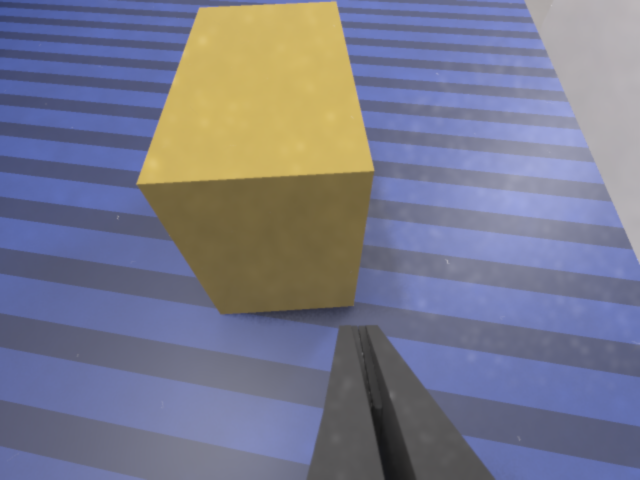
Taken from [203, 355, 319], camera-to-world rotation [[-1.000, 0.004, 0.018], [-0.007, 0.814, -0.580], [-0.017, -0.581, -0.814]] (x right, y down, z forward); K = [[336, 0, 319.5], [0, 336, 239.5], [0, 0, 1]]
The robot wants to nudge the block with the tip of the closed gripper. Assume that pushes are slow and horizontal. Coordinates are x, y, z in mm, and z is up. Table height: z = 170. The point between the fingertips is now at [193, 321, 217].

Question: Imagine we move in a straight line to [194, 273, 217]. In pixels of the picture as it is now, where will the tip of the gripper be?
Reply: [347, 220]

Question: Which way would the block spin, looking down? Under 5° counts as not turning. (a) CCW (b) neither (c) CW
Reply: a

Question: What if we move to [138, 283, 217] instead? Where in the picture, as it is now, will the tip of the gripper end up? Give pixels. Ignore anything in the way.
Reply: [501, 240]
